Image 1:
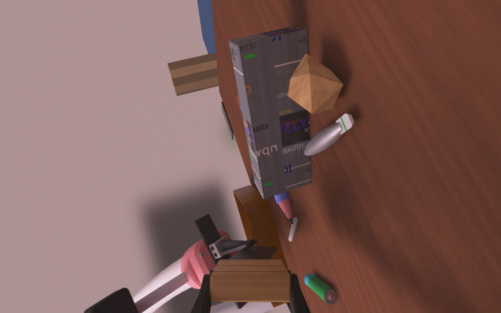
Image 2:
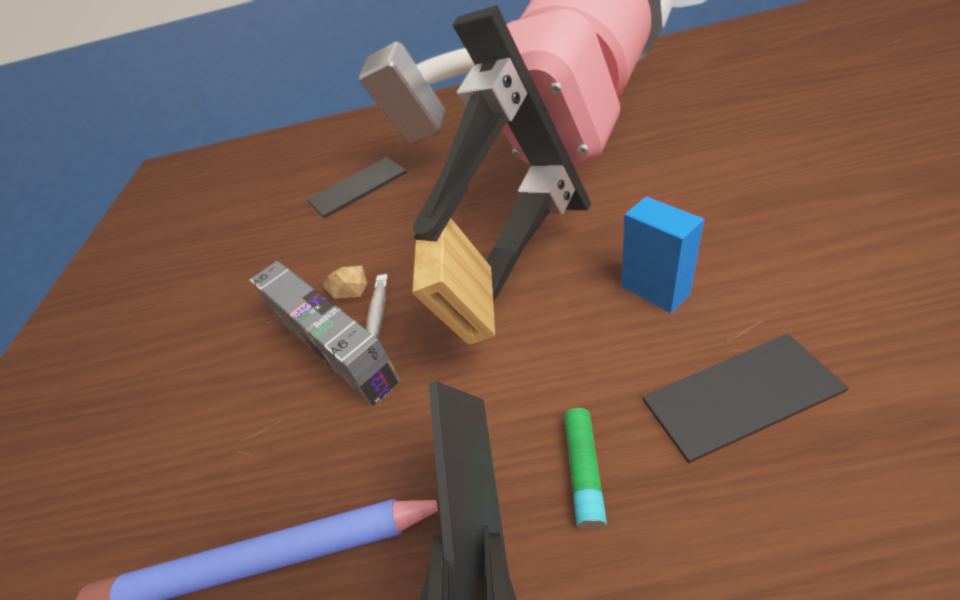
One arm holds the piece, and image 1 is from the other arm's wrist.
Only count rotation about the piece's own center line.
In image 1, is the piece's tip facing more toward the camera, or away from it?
Toward
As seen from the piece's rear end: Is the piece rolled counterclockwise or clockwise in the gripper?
Counterclockwise
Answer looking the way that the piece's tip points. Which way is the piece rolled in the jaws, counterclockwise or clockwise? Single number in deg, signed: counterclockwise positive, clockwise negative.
30.0
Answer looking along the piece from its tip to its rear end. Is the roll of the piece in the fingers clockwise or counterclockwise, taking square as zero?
Clockwise
